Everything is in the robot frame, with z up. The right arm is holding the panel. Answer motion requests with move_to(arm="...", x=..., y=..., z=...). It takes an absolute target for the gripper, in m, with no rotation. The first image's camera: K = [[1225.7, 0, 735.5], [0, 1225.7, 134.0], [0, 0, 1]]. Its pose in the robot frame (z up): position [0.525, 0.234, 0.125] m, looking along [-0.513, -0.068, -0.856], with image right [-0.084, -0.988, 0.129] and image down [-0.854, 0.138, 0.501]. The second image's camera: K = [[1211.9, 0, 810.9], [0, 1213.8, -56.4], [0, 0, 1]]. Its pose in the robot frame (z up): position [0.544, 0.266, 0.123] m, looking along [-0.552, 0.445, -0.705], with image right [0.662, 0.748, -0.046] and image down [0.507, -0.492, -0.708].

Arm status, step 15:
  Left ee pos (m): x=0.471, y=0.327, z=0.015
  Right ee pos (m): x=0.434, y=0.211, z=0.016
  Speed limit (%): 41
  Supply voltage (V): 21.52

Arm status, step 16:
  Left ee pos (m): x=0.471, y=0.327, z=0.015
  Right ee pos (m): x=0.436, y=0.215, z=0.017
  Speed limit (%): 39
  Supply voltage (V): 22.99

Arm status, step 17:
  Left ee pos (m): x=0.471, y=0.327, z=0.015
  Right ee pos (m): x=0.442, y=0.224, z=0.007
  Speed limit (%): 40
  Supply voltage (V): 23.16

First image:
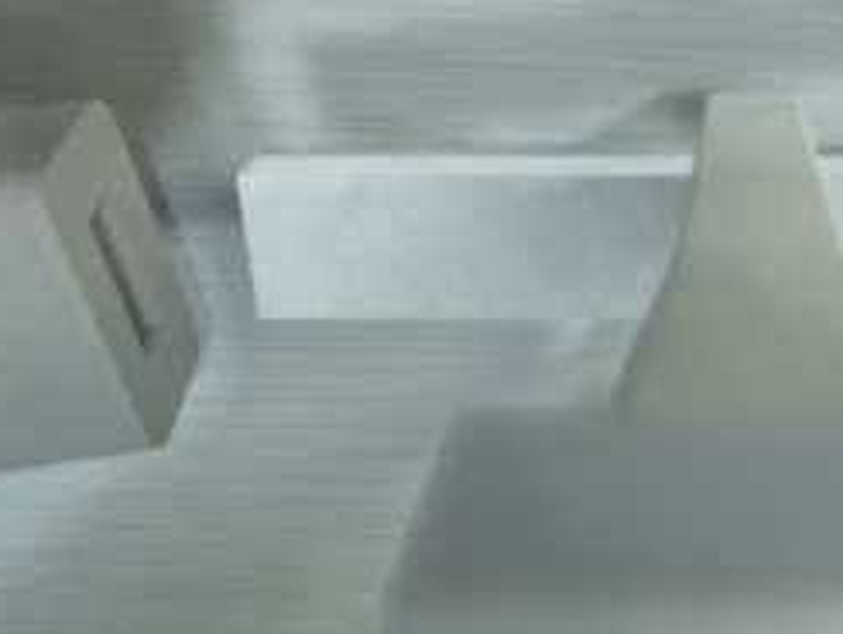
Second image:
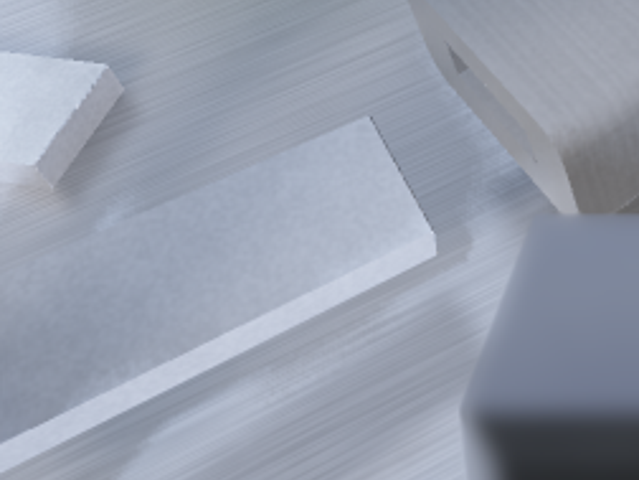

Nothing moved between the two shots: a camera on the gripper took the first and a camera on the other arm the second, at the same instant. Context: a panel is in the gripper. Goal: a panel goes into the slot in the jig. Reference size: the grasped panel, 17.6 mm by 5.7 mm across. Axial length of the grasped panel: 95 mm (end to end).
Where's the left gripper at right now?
x=0.471, y=0.327, z=0.015

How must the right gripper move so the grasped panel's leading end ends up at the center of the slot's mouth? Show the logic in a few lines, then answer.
Now at x=0.442, y=0.224, z=0.007
Move by x=0.000, y=0.013, z=0.005
x: 0.442 + 0.000 = 0.442
y: 0.224 + 0.013 = 0.237
z: 0.007 + 0.005 = 0.012
=> move_to(arm="right", x=0.442, y=0.237, z=0.012)

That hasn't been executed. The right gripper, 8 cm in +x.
move_to(arm="right", x=0.522, y=0.224, z=0.007)

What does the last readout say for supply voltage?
23.16 V
